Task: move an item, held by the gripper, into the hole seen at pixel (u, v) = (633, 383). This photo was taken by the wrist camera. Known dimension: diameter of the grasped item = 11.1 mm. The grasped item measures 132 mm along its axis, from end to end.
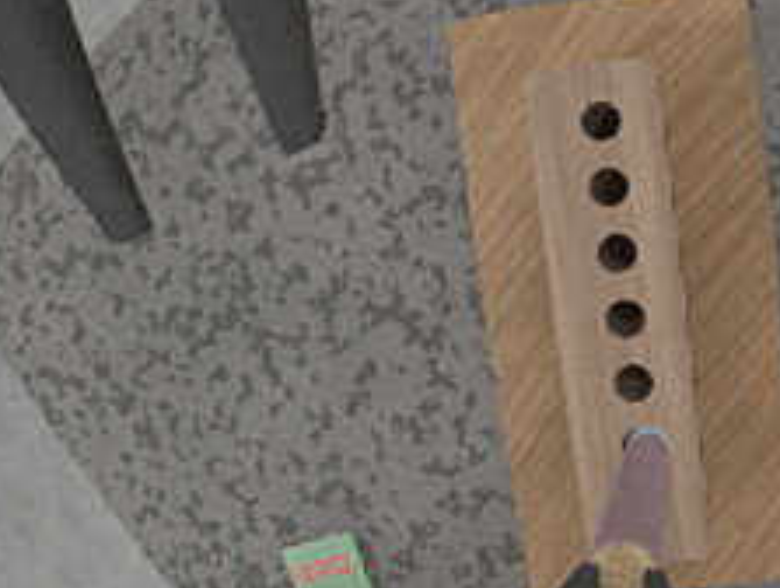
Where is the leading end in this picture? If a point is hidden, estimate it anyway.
[649, 447]
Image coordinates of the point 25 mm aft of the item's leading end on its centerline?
[645, 465]
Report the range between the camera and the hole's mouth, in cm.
27.0 cm
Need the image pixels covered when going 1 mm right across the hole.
3.5
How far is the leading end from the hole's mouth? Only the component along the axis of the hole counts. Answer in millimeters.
Hard to tell when looking along the axis: roughly 21 to 49 mm. A look from the side would settle it.
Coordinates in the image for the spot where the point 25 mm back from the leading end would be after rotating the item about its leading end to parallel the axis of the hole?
[644, 475]
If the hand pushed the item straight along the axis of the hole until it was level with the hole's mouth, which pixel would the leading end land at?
[654, 413]
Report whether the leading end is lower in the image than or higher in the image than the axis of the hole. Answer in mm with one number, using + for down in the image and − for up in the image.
8.9
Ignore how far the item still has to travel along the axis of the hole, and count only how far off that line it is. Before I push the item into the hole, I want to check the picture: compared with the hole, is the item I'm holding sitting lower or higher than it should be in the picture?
lower
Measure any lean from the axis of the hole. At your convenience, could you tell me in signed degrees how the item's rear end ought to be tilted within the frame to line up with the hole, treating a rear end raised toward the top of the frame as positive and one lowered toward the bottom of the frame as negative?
-5°
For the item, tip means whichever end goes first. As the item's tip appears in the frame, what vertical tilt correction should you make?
Tip tilted up
